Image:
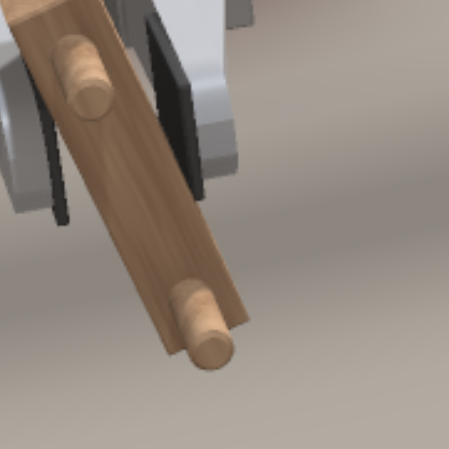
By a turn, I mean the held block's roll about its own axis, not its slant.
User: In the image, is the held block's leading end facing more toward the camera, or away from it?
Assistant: toward
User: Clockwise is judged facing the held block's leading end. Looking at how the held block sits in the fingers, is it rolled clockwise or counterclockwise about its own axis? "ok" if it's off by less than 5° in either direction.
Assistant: counterclockwise
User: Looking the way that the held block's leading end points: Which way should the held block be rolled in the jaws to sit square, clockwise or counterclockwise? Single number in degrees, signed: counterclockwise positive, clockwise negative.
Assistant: 16
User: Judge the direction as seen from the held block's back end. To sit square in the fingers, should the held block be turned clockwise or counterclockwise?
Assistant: counterclockwise
